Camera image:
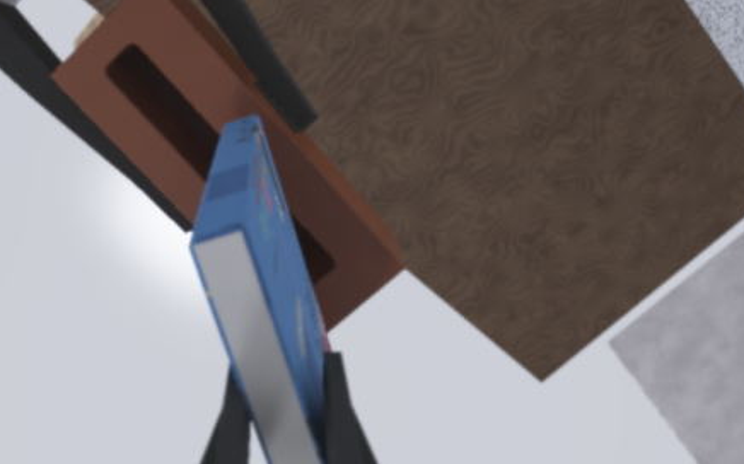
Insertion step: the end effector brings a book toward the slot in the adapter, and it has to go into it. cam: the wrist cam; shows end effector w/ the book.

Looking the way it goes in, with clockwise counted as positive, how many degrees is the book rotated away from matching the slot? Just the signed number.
+25
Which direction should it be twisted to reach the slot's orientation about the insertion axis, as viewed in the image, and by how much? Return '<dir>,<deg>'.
counterclockwise,25
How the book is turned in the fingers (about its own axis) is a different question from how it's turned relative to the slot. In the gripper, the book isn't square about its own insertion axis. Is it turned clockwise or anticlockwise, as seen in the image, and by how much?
anticlockwise, 16°
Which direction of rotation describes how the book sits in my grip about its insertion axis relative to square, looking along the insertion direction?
Counterclockwise
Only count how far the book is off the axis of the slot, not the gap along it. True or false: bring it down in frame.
False
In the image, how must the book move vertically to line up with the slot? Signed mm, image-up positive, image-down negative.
+24.0 mm
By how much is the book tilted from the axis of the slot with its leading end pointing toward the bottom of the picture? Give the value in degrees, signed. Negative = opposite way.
0
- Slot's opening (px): (225, 172)
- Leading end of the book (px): (284, 259)
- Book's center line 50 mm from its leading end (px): (286, 321)
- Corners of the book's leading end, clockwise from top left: (221, 124), (258, 113), (340, 378), (308, 387)
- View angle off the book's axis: 17°
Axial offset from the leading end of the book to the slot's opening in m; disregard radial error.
Hard to tell when looking along the axis: probably 0.0000 to 0.0110 m. A look from the side would settle it.
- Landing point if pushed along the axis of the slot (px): (284, 254)
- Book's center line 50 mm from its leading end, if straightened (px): (286, 321)
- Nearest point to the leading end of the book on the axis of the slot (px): (224, 176)
